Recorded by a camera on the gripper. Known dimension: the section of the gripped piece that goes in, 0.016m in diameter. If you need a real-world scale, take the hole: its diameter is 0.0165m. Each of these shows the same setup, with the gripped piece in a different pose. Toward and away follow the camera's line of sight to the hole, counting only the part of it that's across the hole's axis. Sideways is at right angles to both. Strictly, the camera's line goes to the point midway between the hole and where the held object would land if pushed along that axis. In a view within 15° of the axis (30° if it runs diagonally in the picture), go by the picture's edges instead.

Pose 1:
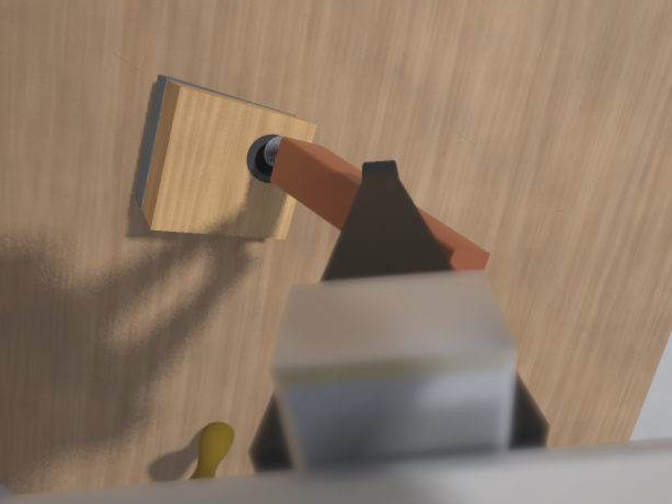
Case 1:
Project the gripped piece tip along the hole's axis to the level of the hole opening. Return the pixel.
(279, 151)

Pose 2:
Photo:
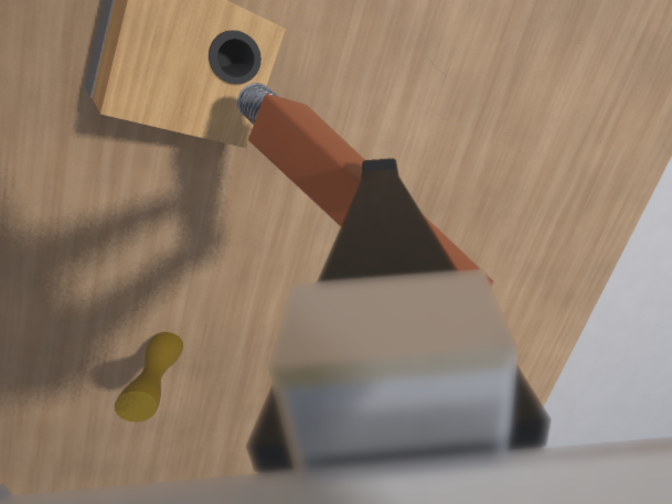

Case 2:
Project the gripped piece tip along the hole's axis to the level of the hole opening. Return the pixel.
(234, 86)

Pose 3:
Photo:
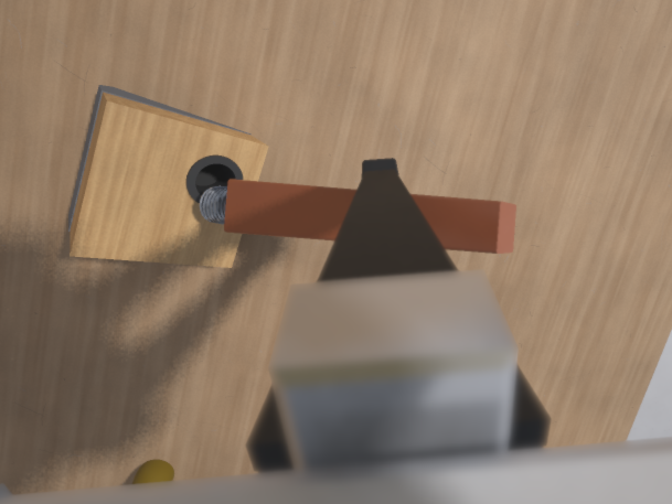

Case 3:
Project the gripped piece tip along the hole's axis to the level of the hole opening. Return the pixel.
(212, 200)

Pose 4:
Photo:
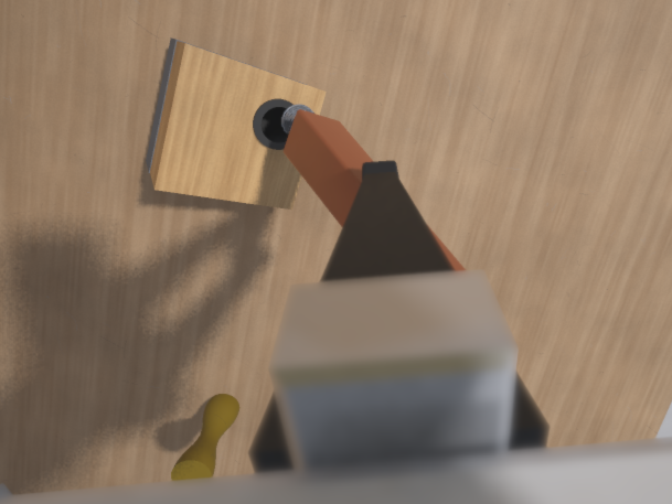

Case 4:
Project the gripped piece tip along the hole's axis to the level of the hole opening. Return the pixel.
(297, 119)
